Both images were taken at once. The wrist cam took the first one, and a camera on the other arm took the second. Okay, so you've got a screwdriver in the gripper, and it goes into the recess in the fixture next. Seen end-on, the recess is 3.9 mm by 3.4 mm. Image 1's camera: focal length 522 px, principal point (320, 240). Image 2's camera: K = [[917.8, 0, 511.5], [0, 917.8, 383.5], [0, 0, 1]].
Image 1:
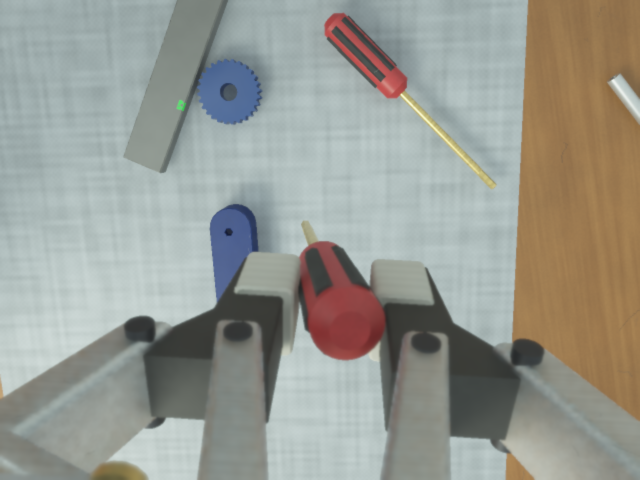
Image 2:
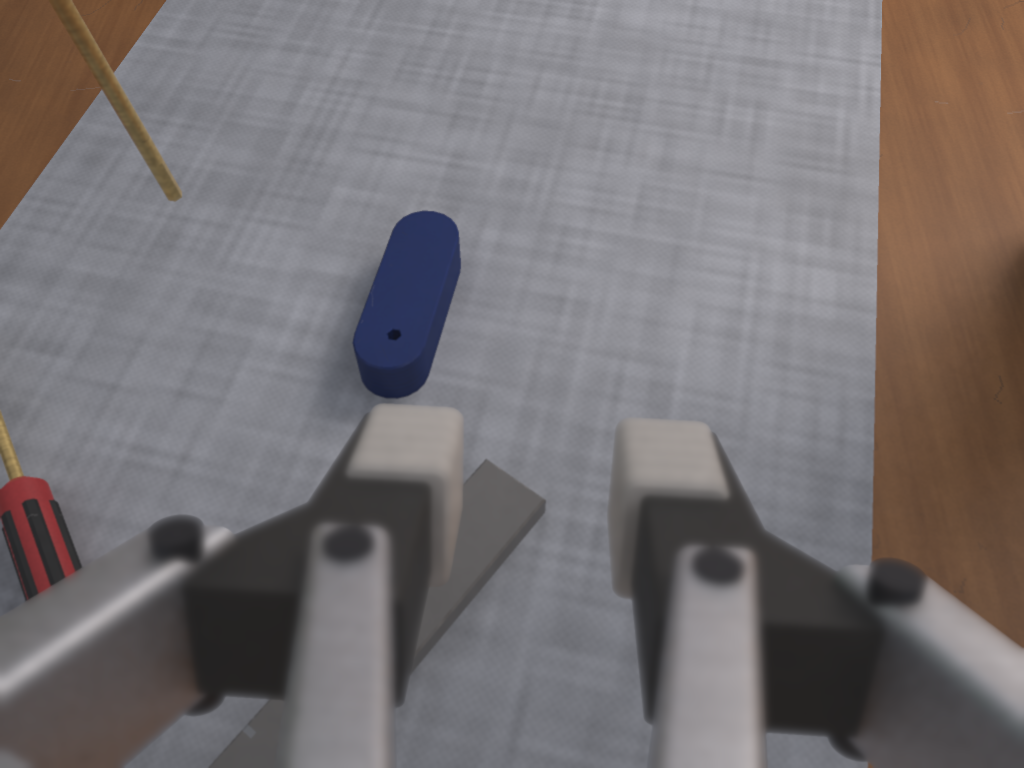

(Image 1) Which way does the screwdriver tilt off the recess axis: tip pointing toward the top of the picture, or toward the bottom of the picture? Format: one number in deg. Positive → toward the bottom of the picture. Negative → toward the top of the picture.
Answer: 1

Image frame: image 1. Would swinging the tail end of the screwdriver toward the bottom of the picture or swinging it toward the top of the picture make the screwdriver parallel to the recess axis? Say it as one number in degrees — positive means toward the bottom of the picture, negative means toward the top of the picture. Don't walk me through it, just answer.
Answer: 1

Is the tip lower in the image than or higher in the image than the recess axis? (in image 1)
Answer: higher

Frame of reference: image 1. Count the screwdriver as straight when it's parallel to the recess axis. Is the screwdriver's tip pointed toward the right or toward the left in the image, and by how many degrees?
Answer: Toward the left, 8°
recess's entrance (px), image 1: (228, 232)
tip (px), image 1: (305, 224)
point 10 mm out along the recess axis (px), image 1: (223, 236)
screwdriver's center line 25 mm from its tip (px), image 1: (310, 237)
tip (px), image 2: (175, 196)
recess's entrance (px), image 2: (393, 334)
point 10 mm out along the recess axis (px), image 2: (389, 311)
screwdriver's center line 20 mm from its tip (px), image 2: (132, 123)
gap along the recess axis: 53.7 mm
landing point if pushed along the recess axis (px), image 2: (237, 342)
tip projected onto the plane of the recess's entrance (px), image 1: (313, 204)
